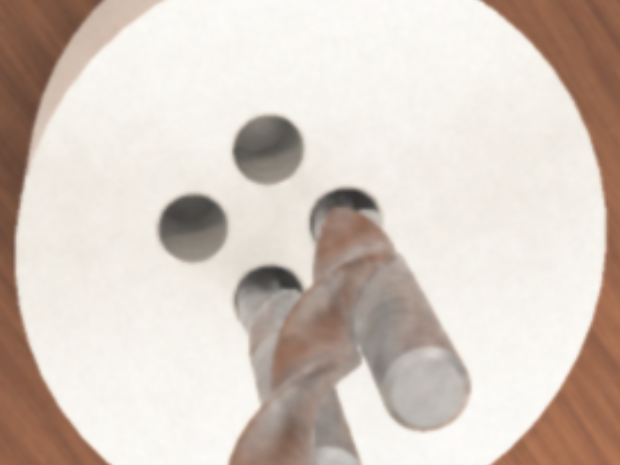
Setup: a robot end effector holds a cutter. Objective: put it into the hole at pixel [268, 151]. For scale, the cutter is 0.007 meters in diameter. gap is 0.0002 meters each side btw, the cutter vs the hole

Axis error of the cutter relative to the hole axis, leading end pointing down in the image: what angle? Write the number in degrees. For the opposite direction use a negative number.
-15
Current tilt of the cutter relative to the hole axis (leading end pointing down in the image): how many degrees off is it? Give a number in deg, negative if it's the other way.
-15
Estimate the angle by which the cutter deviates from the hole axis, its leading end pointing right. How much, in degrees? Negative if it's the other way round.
15
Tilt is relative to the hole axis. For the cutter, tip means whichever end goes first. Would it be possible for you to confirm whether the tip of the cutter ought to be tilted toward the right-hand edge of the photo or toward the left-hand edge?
It ought to be tilted toward the left-hand edge.
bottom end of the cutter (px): (362, 233)
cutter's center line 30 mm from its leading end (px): (294, 419)
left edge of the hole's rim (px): (233, 150)
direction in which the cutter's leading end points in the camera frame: [0.30, -0.58, 0.76]
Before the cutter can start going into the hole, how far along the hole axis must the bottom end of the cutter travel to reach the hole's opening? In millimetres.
Hard to tell when looking along the axis: roughly 33 to 56 mm. A look from the side would settle it.
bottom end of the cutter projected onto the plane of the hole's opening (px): (320, 151)
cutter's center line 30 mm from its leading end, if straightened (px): (410, 328)
